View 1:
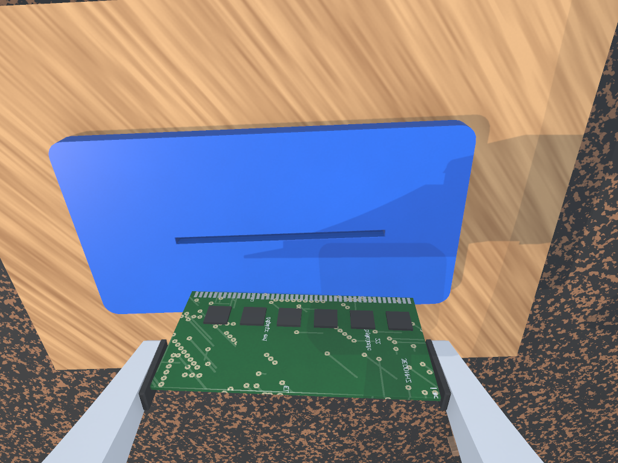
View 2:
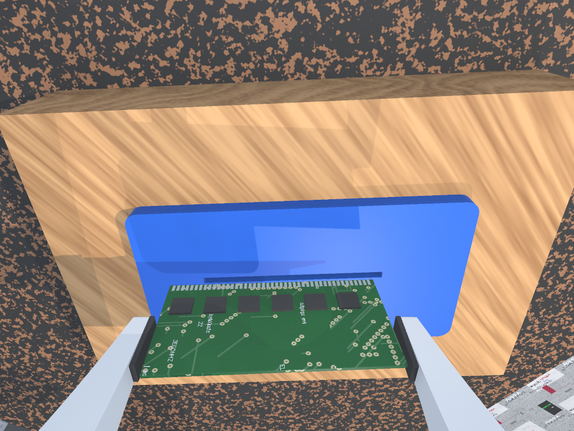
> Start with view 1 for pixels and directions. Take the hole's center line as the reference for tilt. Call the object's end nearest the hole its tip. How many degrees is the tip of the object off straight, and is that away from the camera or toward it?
2°, toward the camera
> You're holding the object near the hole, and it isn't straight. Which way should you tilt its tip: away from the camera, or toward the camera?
away
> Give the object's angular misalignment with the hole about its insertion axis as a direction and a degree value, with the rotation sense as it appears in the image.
clockwise 2 deg
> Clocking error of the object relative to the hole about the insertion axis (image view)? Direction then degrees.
CW 2 deg
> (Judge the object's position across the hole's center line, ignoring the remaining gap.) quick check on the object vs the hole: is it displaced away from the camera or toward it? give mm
away from the camera, 14.3 mm
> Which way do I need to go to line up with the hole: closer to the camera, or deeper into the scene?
Closer to the camera.
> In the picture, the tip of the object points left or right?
right
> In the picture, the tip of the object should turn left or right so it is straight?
left
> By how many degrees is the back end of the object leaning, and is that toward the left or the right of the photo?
3°, toward the left.
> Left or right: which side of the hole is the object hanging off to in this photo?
right
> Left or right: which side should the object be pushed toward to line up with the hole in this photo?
left
